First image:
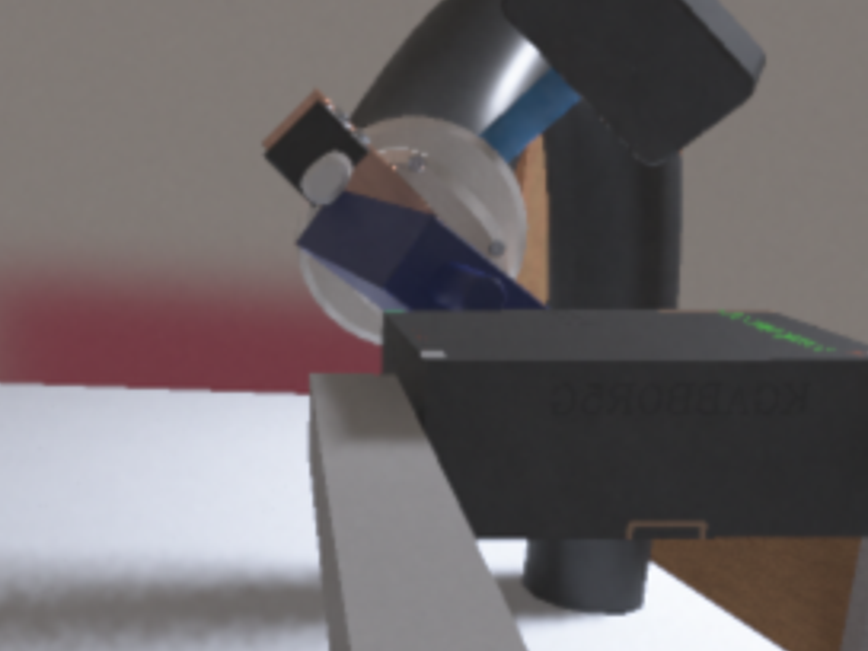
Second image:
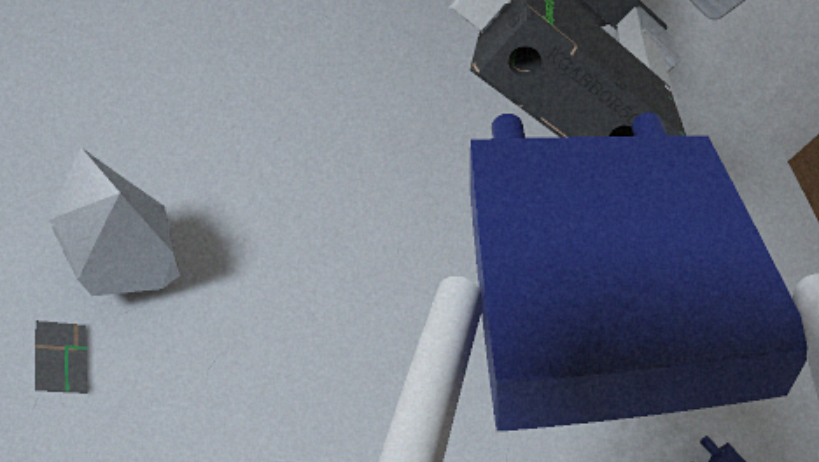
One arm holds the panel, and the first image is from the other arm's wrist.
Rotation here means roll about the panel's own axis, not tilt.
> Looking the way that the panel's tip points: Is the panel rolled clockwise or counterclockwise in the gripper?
Clockwise
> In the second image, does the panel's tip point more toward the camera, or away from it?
Away
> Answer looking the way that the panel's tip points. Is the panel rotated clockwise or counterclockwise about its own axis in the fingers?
Clockwise
